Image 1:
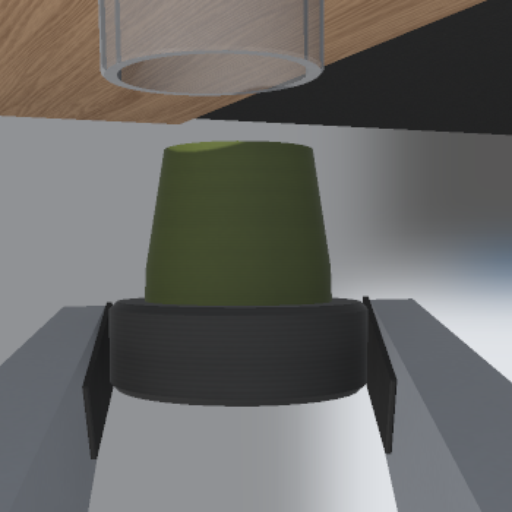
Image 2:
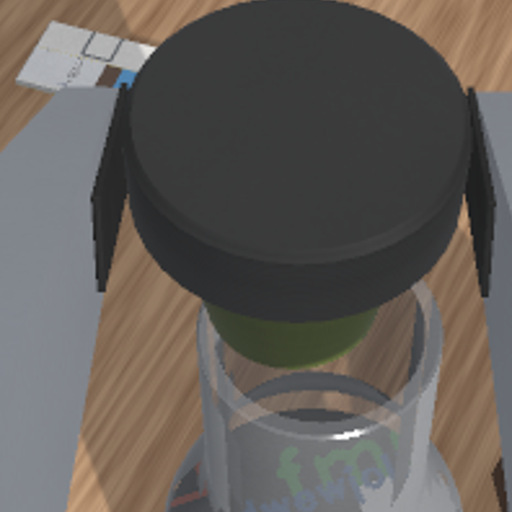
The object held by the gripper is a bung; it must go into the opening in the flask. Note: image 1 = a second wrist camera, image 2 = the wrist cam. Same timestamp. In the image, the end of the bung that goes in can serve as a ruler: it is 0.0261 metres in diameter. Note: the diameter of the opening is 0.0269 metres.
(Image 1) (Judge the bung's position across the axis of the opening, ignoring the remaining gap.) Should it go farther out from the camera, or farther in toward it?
Farther out from the camera, 2 mm.
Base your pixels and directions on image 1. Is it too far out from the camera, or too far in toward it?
Too far in toward the camera, 2 mm.
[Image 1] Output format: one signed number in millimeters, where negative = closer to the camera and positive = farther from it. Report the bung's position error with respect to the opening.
-2
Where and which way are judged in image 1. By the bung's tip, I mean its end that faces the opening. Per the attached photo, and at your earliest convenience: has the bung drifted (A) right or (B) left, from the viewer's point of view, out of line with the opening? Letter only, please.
A
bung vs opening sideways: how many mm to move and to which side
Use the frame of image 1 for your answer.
3 mm, left
